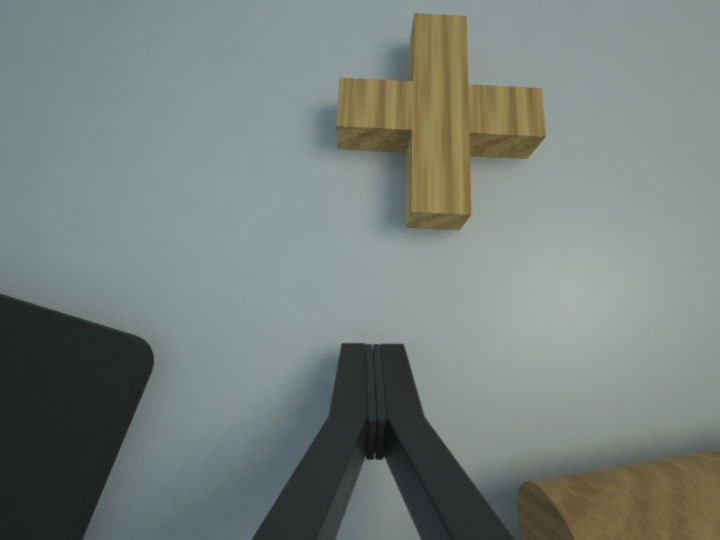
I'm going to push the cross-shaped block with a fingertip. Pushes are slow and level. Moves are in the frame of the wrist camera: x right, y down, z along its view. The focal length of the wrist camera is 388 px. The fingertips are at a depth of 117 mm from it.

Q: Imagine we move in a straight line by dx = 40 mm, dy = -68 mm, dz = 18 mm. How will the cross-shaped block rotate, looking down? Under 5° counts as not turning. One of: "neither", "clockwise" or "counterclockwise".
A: counterclockwise

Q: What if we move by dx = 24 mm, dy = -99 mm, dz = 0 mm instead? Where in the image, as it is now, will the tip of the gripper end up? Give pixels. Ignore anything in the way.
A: (452, 33)

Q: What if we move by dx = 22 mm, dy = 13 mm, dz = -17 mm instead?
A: (460, 429)

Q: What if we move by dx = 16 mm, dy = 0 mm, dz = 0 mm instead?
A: (426, 362)

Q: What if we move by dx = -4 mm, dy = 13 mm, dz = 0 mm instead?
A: (358, 406)

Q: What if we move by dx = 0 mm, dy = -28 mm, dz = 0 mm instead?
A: (372, 269)
